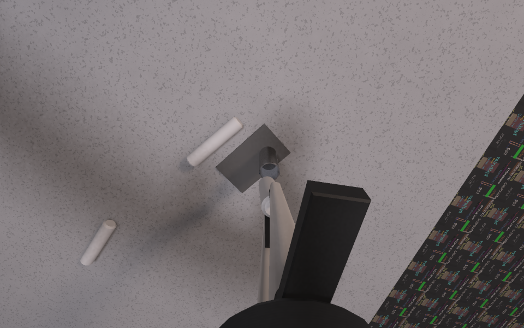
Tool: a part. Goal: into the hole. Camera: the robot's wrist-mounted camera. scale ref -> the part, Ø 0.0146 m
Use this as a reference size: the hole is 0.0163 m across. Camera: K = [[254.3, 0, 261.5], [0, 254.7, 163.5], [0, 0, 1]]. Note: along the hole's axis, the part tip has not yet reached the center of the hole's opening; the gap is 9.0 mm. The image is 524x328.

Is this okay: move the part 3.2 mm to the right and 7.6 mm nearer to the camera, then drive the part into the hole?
Not yet. Swing the part's tail end 2.7 degrees to the left and 12.9 degrees further from the camera, pivoting on its tip. Then make that move, and slide it straight in.
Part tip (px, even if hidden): [266, 184]
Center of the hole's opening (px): [269, 171]
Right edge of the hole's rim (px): [278, 171]
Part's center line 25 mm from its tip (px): [268, 190]
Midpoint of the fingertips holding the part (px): [271, 201]
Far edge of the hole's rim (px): [270, 180]
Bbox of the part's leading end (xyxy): [260, 178, 272, 189]
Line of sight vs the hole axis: 22.4 degrees
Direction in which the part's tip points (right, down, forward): [-0.04, -0.13, 0.99]
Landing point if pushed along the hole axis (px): [266, 179]
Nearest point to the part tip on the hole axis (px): [269, 175]
